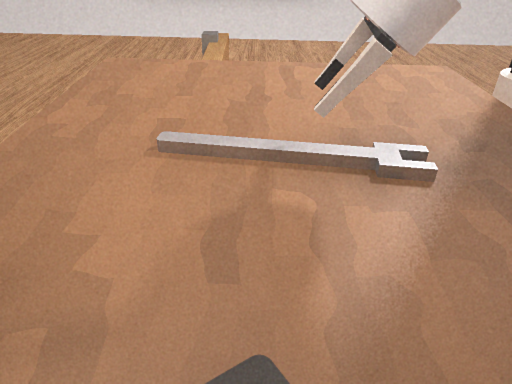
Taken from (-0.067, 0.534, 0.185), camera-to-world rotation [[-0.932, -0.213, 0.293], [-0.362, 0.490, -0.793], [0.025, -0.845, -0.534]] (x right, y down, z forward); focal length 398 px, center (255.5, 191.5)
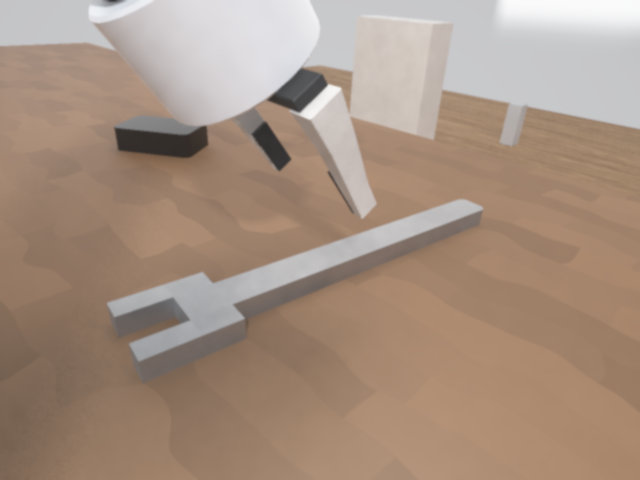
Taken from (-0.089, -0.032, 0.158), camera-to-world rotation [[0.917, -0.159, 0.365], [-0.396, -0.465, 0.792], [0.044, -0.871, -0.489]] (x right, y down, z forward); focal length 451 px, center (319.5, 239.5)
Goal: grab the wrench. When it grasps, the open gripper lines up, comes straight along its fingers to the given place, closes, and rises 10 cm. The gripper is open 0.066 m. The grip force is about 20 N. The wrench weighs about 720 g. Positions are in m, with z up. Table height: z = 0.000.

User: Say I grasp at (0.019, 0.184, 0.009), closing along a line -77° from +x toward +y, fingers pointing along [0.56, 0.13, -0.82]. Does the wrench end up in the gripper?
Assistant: Yes
